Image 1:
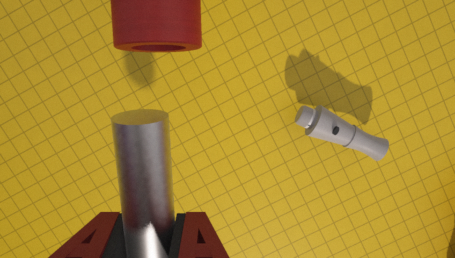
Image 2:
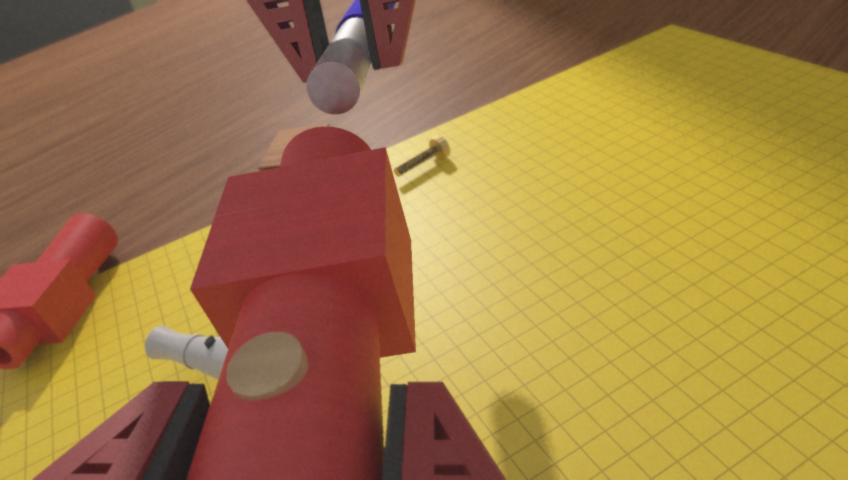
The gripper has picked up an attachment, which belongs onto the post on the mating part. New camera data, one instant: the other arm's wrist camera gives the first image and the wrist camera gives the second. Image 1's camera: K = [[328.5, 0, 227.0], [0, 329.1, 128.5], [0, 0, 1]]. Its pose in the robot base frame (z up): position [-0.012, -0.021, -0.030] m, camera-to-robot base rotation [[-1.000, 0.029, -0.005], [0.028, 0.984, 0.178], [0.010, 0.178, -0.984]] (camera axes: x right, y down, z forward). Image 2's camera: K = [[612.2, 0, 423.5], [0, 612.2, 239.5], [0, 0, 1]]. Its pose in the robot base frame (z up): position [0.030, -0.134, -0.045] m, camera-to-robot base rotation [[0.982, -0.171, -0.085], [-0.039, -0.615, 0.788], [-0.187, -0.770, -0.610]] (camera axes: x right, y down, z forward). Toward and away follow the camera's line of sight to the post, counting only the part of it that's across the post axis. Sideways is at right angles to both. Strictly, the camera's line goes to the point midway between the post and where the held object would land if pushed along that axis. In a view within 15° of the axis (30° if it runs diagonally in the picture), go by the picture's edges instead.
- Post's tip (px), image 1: (140, 116)
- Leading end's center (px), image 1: (159, 48)
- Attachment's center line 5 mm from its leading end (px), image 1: (157, 25)
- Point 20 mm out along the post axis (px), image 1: (130, 10)
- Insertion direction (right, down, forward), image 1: [0.00, 0.95, 0.32]
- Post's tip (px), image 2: (333, 88)
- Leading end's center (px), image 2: (329, 167)
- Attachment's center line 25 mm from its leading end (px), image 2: (319, 248)
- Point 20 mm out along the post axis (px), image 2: (317, 120)
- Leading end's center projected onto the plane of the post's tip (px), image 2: (337, 145)
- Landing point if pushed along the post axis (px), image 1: (162, 101)
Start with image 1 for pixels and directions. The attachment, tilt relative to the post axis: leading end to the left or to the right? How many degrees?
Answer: 1 degree left
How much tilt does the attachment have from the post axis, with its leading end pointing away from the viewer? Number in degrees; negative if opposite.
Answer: -11
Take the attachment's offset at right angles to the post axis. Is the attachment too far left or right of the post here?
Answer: right
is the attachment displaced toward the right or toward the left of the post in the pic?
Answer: toward the right
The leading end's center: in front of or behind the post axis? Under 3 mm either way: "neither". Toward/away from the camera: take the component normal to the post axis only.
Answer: Behind
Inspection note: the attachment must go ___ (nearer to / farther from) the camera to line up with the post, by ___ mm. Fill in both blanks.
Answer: Nearer to, 11.6 mm
